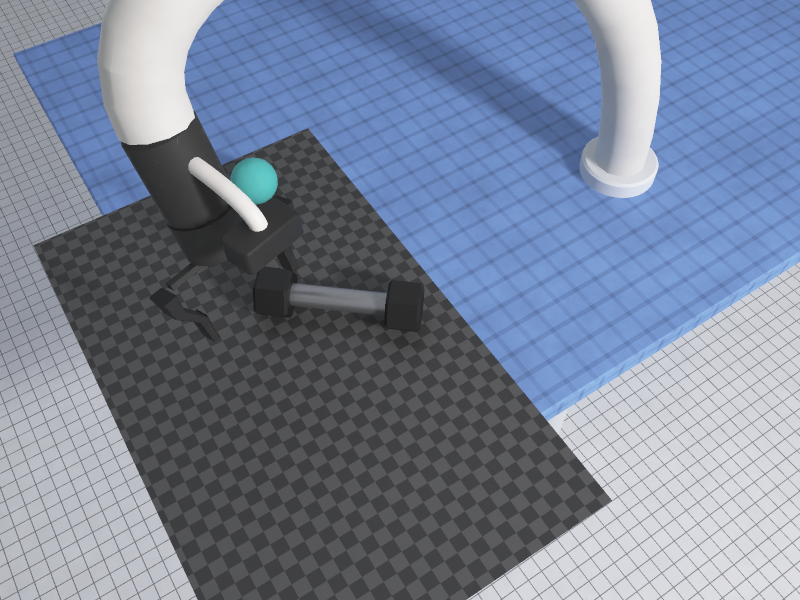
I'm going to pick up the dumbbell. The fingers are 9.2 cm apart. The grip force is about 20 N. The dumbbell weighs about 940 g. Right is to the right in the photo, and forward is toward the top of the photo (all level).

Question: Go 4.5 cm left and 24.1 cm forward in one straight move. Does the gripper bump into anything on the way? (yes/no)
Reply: no
